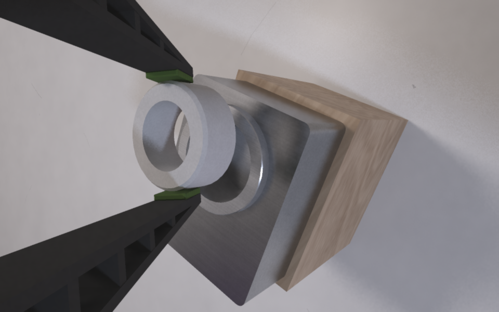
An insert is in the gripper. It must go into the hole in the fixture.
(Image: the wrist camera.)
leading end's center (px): [196, 135]
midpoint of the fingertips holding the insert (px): [182, 136]
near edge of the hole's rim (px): [250, 157]
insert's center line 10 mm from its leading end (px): [175, 136]
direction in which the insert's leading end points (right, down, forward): [0.59, -0.06, 0.81]
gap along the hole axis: 21.3 mm
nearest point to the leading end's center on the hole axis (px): [179, 164]
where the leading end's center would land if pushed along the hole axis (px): [232, 134]
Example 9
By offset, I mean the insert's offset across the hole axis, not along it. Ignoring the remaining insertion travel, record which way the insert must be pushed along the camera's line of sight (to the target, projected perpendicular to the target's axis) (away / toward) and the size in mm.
Away, 10.6 mm
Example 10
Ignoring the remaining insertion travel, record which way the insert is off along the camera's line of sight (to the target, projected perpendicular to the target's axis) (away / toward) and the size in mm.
Toward, 10.6 mm
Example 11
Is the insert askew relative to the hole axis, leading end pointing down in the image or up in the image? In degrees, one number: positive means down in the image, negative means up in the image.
1
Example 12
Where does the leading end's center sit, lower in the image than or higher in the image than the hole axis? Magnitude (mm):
10.3 mm higher
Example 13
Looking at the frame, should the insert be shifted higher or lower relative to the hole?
Lower
